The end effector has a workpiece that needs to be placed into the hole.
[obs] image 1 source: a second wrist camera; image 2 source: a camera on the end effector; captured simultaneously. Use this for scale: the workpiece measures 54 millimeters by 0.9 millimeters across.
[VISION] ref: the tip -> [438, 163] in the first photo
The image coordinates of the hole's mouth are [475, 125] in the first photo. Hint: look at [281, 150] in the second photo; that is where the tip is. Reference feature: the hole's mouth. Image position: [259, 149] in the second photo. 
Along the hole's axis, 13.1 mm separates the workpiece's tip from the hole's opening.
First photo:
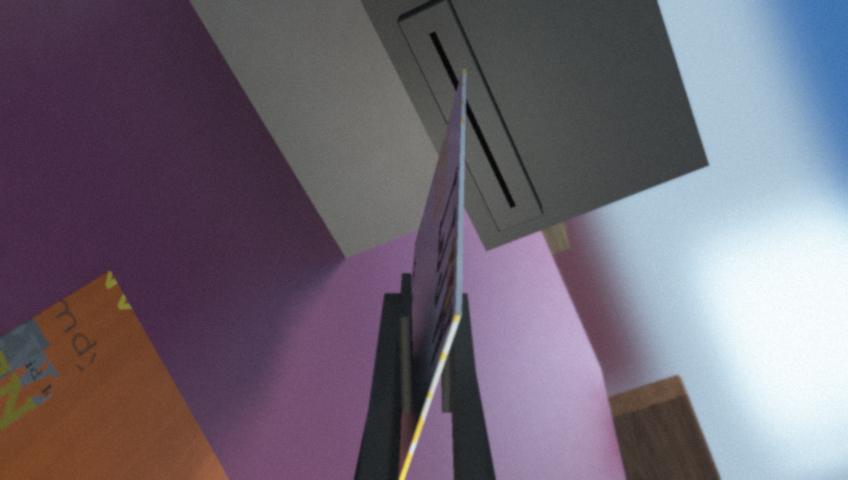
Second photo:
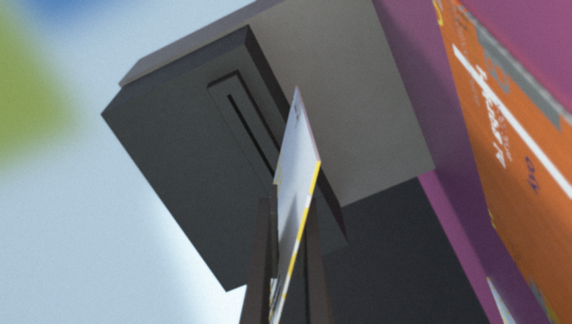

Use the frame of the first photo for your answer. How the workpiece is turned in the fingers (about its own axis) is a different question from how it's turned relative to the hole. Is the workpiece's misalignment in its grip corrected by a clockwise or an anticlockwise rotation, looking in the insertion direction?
Anticlockwise
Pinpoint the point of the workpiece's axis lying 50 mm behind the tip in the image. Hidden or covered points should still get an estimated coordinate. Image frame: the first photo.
[429, 289]
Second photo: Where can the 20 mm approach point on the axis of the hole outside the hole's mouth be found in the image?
[257, 171]
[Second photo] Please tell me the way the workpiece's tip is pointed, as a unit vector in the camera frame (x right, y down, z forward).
[-0.04, -0.34, 0.94]
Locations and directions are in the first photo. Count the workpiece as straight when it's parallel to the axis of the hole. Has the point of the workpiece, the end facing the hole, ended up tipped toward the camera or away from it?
Toward the camera
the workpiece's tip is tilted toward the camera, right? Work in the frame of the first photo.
yes
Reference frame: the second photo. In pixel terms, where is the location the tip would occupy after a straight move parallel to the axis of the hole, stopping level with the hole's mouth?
[281, 136]
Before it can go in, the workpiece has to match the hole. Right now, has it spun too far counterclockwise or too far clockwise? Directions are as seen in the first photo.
clockwise
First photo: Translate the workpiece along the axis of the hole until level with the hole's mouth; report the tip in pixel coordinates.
[439, 144]
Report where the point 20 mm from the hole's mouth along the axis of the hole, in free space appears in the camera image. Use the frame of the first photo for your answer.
[476, 153]
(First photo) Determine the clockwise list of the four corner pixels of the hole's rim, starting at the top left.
[429, 35], [436, 32], [515, 204], [509, 206]
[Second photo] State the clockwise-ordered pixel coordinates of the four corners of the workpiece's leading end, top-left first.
[295, 88], [297, 89], [269, 207], [267, 207]
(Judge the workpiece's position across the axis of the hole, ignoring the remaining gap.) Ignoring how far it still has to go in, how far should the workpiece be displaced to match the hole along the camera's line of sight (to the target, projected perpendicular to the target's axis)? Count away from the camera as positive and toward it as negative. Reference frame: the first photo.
-5.5 mm
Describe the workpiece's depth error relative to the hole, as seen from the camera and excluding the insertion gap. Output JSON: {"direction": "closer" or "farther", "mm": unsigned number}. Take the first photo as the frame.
{"direction": "farther", "mm": 5.5}
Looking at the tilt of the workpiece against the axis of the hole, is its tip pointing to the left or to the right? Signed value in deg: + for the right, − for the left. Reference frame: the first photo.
+1
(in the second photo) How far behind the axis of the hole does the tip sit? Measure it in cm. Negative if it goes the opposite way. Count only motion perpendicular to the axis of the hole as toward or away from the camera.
-0.60
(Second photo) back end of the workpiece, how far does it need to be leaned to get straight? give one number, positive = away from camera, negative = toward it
+8°
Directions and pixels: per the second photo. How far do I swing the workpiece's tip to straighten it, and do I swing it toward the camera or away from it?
8°, toward the camera
